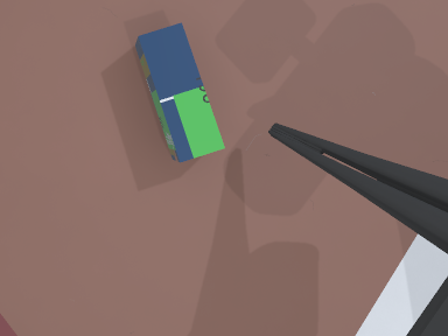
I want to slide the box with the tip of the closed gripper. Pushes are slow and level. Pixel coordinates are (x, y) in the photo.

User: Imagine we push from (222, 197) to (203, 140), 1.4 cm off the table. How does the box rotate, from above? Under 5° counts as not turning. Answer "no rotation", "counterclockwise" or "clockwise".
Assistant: no rotation
